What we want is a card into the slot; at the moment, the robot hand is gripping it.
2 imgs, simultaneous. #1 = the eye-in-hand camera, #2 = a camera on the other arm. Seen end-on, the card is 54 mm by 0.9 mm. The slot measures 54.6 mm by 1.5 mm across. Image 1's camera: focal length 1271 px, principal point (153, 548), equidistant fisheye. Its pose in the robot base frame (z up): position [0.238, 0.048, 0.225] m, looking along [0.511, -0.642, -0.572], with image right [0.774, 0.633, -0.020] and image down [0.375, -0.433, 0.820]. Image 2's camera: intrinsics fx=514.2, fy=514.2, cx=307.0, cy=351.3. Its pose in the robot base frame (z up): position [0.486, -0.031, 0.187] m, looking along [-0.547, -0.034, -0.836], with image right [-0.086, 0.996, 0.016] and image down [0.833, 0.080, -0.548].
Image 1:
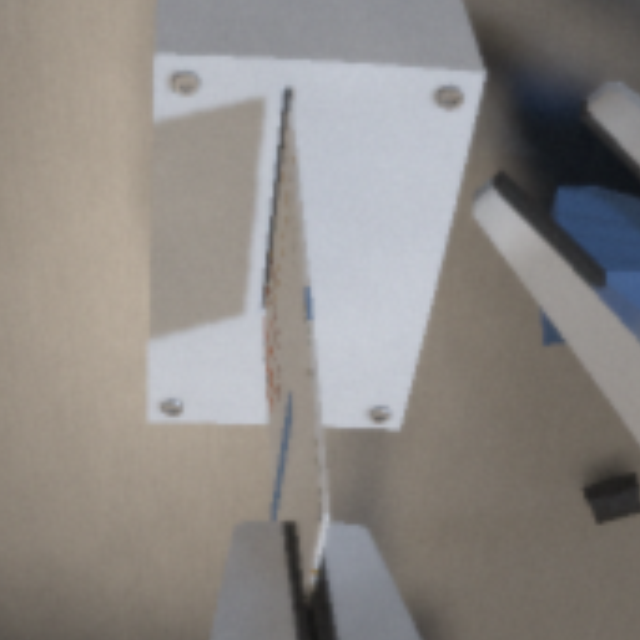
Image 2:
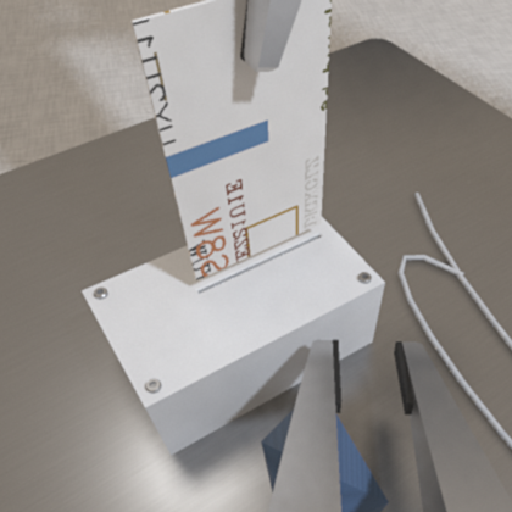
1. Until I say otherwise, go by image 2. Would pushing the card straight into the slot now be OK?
Yes. It's lined up and straight, so push it straight in.

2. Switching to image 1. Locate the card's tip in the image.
(277, 228)

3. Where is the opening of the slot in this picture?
(275, 207)

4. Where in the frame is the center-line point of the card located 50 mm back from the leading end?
(291, 433)

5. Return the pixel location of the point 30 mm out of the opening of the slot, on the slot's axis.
(283, 318)

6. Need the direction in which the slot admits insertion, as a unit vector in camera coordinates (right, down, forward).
[0.02, -0.82, 0.57]

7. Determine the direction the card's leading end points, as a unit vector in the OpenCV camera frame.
[0.02, -0.82, 0.57]

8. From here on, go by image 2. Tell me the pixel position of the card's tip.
(260, 250)

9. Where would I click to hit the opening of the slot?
(261, 261)

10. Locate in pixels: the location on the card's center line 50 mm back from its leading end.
(250, 130)

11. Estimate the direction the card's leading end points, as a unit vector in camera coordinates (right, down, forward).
[-0.02, 0.55, 0.84]

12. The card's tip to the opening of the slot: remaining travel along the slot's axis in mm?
6.0 mm

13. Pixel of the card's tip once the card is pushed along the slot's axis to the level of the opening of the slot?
(261, 261)

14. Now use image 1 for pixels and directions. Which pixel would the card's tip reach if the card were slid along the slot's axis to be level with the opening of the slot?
(275, 207)
